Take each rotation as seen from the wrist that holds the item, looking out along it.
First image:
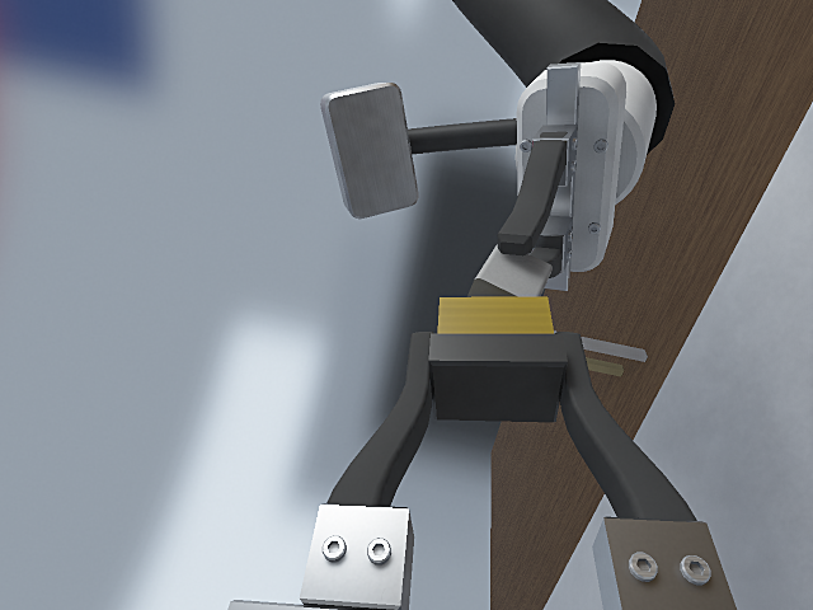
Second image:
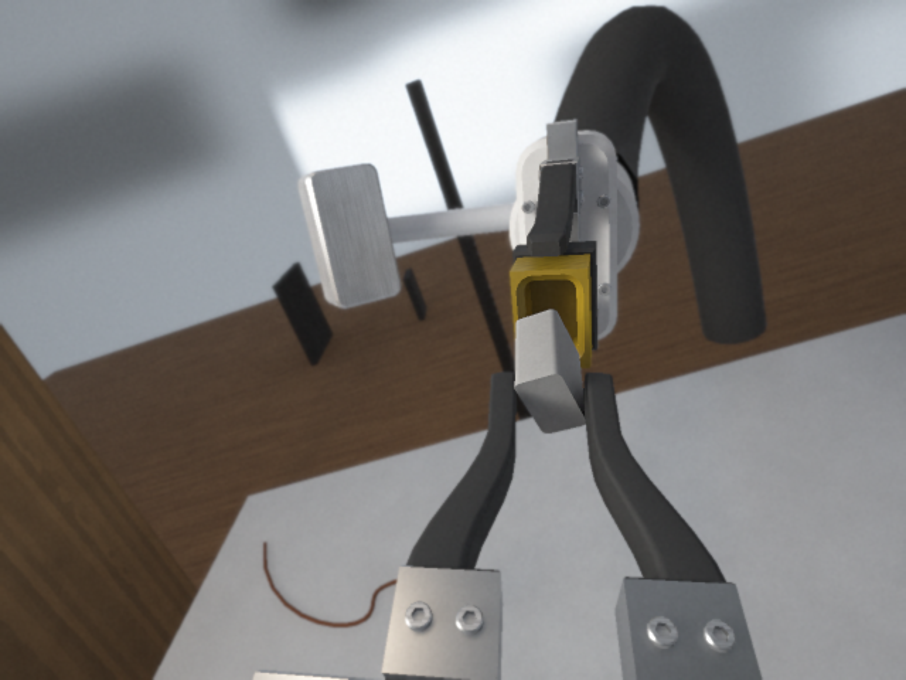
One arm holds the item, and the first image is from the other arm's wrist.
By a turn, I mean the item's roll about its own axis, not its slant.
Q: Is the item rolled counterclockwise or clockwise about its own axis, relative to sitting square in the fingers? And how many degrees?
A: 22.8° counterclockwise
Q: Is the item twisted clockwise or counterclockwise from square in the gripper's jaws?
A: counterclockwise
